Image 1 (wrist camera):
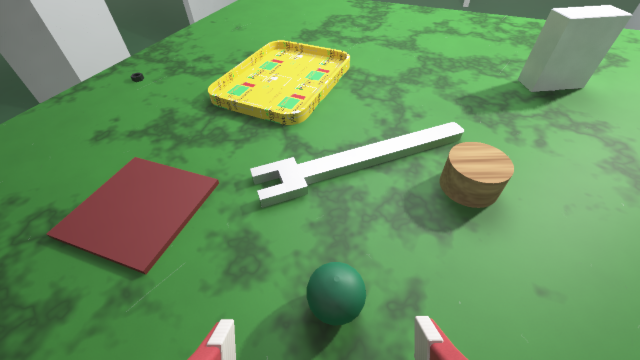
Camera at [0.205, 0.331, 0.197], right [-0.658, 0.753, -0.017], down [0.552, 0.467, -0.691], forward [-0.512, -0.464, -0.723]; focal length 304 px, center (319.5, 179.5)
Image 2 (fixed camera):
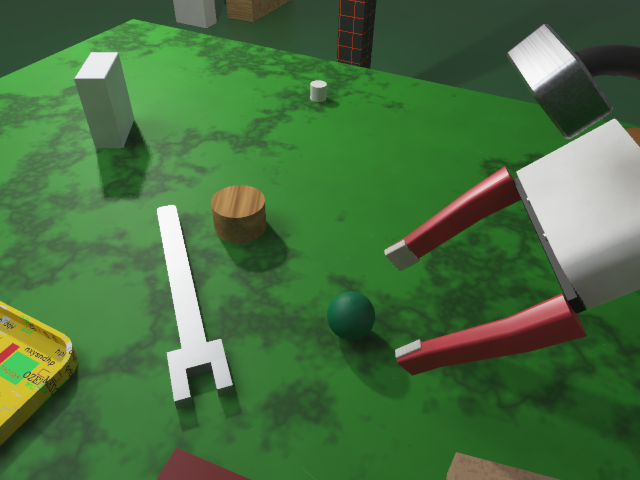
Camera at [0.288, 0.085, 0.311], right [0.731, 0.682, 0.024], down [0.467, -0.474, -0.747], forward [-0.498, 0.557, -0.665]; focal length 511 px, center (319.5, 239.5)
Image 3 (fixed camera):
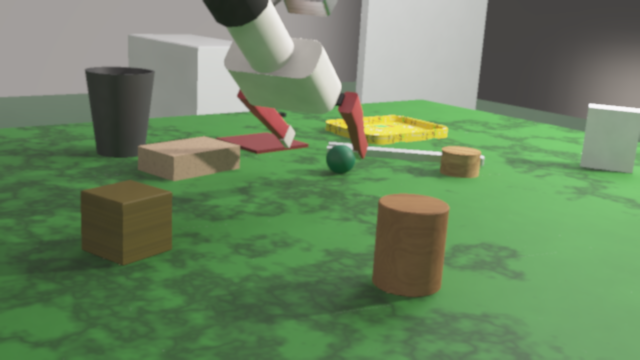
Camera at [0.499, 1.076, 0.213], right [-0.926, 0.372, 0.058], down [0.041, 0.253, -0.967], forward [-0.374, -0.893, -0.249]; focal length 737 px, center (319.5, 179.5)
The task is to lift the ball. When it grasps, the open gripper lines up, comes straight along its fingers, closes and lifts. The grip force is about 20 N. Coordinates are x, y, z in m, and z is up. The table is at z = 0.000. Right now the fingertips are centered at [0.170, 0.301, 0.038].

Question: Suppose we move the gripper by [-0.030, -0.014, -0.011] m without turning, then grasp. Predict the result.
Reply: It's held firmly, and lifts cleanly.

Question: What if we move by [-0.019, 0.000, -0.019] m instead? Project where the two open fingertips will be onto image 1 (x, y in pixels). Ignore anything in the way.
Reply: [269, 323] and [423, 320]

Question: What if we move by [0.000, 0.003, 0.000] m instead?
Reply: [239, 345] and [420, 342]

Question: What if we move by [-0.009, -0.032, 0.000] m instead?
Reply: [211, 285] and [369, 282]

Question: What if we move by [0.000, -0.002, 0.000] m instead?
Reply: [232, 337] and [410, 334]

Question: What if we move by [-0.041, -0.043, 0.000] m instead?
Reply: [244, 235] and [384, 232]

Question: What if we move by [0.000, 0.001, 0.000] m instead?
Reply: [237, 342] and [416, 339]

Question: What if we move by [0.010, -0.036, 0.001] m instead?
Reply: [176, 305] and [342, 302]
